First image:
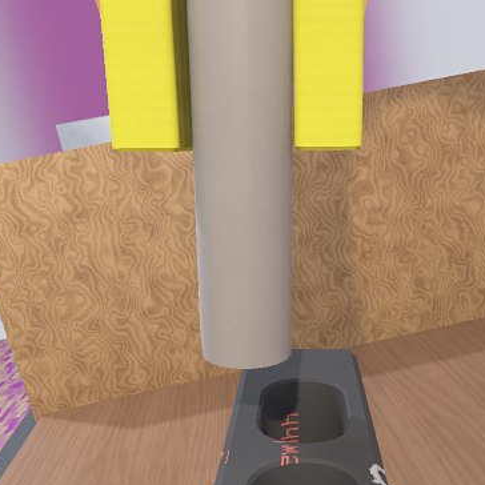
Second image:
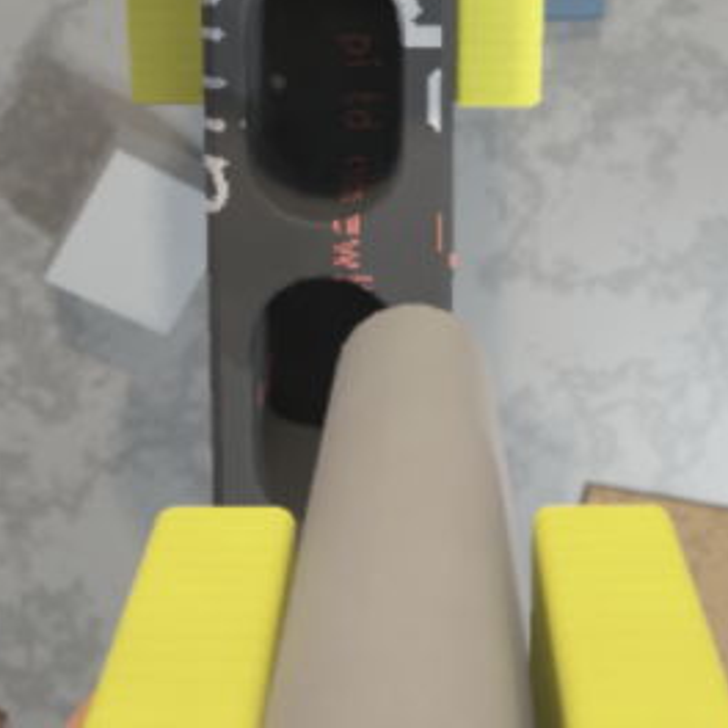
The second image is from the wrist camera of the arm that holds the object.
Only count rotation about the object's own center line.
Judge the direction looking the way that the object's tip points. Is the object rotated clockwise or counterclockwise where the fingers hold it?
Counterclockwise
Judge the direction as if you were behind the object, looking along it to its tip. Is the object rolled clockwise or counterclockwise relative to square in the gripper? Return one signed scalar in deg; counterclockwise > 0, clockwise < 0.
10
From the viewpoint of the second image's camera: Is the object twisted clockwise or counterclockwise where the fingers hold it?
Counterclockwise
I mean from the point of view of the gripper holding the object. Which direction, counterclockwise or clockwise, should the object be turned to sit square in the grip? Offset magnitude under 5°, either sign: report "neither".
Clockwise
